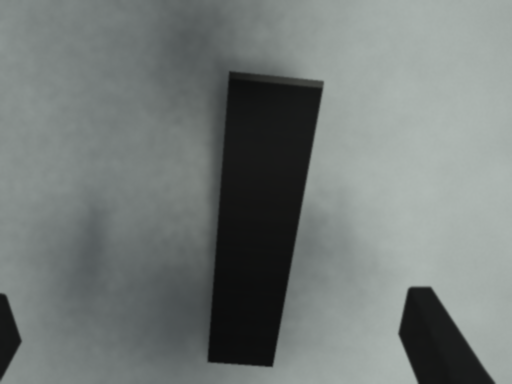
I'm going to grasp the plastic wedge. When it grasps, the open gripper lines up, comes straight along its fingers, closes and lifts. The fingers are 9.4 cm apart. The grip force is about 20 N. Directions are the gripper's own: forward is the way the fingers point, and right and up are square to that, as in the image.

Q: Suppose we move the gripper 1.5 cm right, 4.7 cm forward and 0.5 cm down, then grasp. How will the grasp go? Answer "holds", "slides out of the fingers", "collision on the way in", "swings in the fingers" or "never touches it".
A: never touches it

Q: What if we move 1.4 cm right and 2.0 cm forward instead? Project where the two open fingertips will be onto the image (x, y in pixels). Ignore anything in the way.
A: [97, 265] and [430, 260]
